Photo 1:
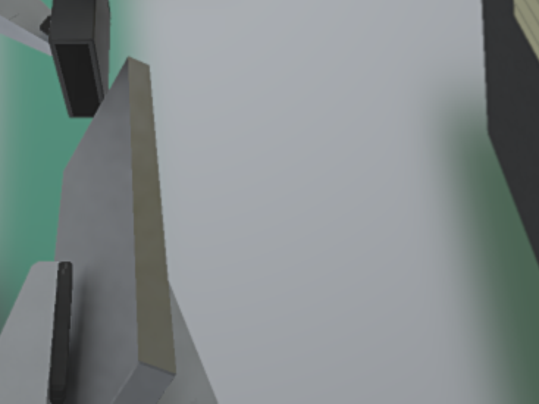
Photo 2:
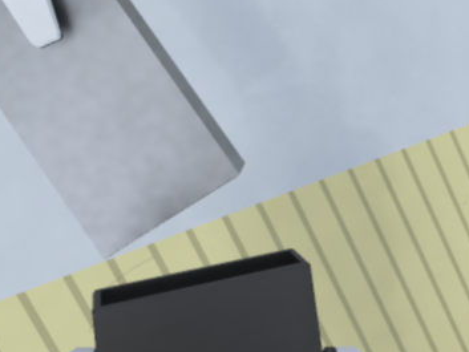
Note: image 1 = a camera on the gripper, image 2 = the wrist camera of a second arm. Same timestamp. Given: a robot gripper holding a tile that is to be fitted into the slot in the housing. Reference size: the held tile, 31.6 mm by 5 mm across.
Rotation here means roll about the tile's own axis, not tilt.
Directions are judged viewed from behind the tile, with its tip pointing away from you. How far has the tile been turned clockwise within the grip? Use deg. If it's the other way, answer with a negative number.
25
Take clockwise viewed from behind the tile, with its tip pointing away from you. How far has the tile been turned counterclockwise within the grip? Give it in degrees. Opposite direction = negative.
-25
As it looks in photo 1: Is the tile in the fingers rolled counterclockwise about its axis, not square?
no
